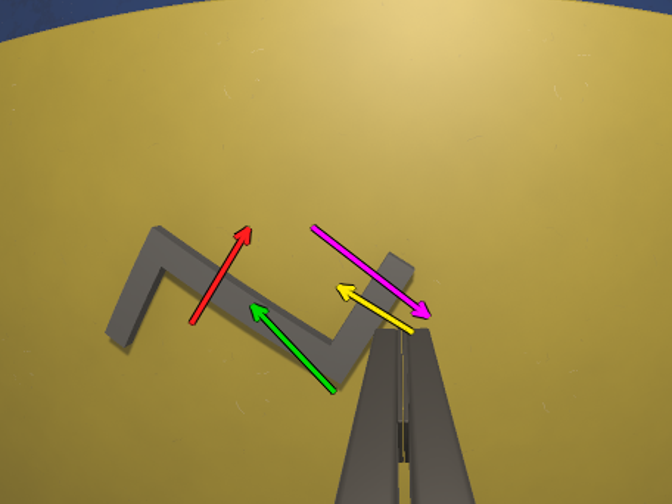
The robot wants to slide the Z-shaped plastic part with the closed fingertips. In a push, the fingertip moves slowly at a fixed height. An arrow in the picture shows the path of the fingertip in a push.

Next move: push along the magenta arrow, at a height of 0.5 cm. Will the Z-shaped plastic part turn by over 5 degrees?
Yes.
